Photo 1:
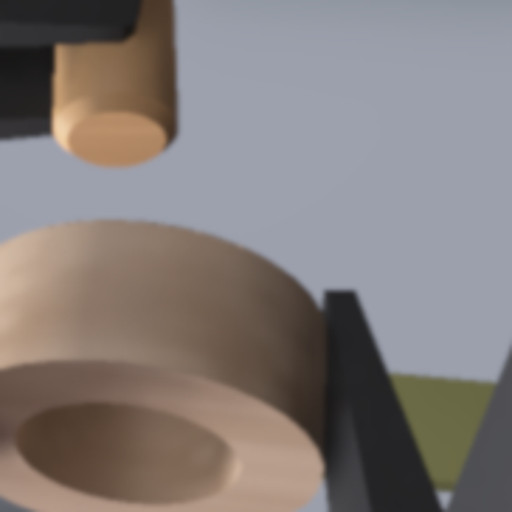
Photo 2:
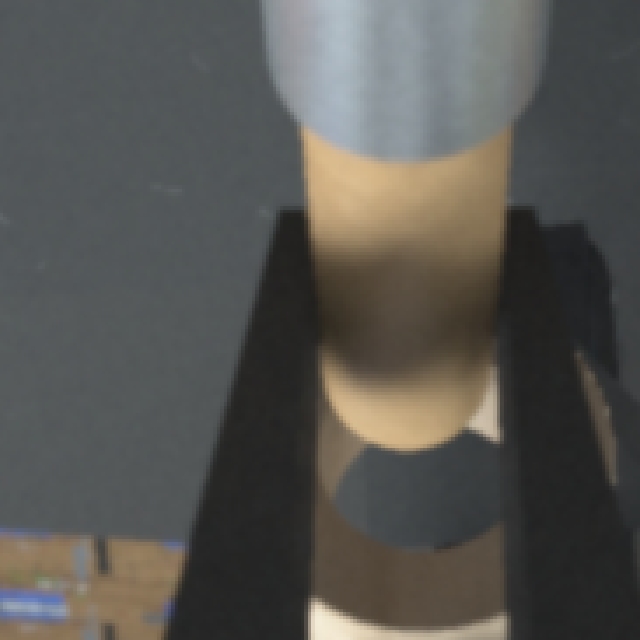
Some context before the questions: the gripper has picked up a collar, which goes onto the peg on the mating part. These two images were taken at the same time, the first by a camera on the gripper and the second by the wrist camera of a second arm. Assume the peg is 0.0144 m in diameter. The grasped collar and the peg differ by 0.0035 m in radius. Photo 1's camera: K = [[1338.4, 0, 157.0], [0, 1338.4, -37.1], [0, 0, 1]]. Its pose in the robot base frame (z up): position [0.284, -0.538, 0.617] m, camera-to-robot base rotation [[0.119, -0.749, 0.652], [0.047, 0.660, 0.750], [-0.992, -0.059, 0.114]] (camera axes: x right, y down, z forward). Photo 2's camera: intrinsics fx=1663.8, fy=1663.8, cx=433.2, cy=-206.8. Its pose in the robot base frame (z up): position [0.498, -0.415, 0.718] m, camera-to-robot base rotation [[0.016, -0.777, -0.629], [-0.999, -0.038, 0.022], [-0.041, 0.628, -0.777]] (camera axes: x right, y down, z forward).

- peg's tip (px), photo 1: [116, 140]
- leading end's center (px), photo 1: [145, 320]
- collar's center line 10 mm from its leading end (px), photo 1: [132, 414]
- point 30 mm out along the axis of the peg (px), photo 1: [115, 395]
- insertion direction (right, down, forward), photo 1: [-0.02, -0.75, 0.66]
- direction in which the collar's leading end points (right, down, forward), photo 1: [0.12, -0.71, 0.69]
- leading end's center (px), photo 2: [426, 444]
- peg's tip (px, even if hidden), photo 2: [407, 373]
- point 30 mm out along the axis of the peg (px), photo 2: [408, 502]
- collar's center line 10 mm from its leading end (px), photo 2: [430, 496]
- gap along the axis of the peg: 23.0 mm
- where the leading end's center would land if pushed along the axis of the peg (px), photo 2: [428, 339]
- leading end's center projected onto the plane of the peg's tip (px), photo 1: [143, 131]
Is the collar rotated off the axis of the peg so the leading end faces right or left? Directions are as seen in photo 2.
left
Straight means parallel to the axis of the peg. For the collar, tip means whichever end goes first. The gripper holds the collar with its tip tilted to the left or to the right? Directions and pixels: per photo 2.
The tip is tilted to the left.
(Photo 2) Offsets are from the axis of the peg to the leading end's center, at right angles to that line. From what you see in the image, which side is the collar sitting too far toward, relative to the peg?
The right
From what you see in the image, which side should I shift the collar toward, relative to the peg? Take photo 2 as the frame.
The left
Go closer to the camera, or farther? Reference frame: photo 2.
Closer.
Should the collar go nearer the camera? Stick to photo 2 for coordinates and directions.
Yes
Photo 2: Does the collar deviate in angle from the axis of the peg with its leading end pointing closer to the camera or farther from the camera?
farther
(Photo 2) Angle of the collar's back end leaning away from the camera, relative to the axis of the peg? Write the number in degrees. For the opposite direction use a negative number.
-8
